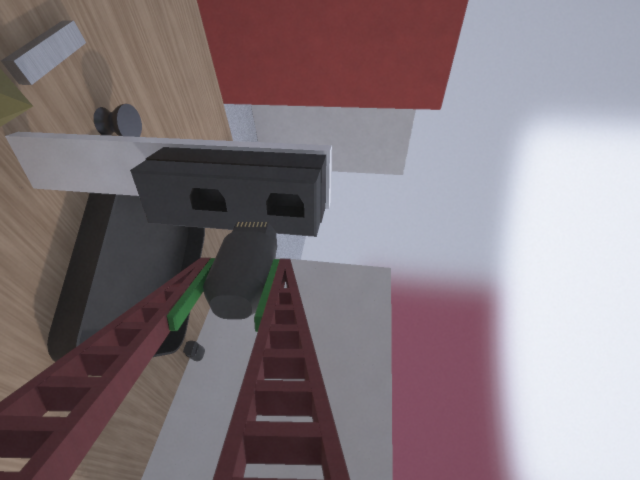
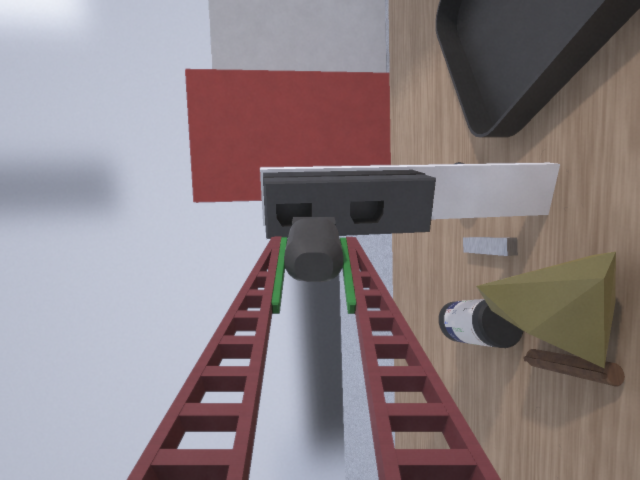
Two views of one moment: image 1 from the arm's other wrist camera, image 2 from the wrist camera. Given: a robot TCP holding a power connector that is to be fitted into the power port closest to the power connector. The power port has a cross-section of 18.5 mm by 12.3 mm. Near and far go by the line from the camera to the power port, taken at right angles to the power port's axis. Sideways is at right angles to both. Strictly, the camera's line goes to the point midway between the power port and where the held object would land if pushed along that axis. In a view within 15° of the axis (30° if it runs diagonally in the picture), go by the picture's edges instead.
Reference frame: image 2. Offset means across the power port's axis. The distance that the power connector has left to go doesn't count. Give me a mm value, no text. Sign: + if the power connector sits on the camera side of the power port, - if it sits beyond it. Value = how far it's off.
-2.5
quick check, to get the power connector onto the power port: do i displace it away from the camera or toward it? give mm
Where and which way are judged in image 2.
toward the camera, 2.5 mm
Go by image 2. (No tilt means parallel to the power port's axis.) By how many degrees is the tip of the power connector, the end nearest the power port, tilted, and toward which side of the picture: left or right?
7° to the right
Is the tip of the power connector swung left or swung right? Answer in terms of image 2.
It's swung right.
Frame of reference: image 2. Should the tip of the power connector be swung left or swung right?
It should be swung left.
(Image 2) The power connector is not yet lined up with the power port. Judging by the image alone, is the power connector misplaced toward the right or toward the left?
Toward the right
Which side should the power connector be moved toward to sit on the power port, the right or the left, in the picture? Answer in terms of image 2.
left
